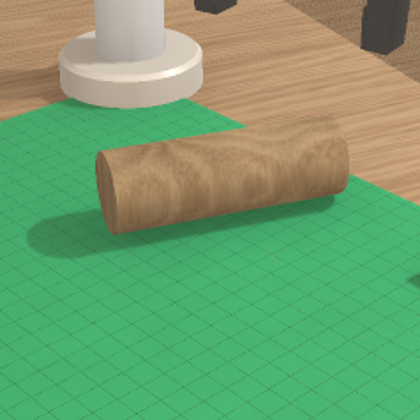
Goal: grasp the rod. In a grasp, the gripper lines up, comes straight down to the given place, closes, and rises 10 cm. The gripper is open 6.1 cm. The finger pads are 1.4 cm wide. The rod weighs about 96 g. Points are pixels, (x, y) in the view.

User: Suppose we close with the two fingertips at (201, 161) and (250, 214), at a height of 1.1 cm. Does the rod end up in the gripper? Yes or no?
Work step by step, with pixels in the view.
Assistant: Way in: clear.
The fingers overlap it by 3.0 cm from their tips.
Width at the pads: 4.1 cm
Once gripped, the pads press on it head-on.
Weight: about 96 g
Center of mass: (223, 172), 0.2 cm horizontally from the middle of where it's gripped
The pads can hold that.
Answer: Yes
